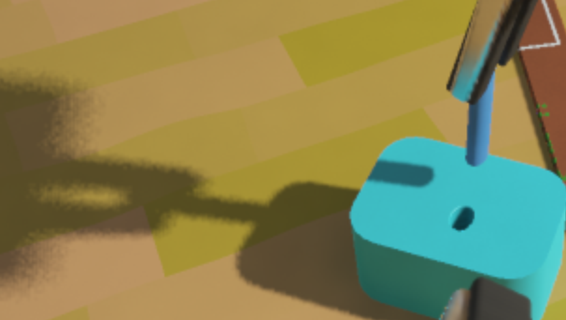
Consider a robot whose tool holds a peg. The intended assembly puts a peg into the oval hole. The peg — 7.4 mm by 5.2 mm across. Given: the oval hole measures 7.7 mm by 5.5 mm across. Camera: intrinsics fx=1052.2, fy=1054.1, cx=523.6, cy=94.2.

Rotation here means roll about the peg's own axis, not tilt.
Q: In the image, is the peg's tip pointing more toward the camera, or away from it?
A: away
